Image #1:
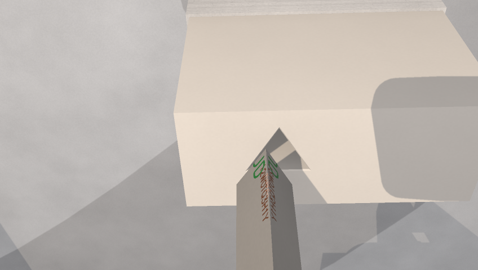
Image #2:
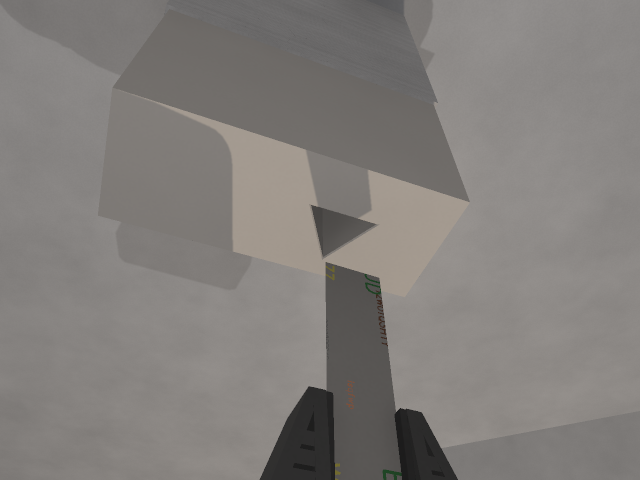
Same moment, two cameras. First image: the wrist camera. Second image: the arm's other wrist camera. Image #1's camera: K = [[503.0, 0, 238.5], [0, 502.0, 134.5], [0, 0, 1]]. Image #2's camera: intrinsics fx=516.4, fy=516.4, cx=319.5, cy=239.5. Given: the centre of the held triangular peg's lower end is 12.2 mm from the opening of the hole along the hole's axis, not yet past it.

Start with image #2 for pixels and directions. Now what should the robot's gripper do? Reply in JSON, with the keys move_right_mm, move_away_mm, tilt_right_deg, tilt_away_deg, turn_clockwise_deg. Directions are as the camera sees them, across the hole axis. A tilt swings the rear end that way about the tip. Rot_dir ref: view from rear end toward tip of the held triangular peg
{"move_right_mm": -1.8, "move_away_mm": -7.1, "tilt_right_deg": 0, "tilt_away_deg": 0, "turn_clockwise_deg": -2}
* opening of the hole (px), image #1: (278, 157)
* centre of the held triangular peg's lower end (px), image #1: (264, 173)
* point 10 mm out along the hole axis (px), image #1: (280, 181)
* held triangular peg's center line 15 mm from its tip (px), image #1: (267, 216)
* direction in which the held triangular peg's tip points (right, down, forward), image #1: [0.00, -0.65, 0.76]
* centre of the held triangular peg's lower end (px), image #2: (345, 281)
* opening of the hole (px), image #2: (336, 230)
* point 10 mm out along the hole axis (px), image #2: (337, 255)
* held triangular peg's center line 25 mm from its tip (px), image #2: (350, 361)
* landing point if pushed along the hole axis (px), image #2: (344, 249)
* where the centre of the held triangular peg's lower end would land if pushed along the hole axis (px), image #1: (263, 142)
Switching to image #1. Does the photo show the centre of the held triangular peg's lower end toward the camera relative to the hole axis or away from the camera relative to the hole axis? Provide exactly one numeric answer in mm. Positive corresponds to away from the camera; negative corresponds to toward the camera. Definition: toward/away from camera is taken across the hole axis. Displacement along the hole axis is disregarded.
-6.1
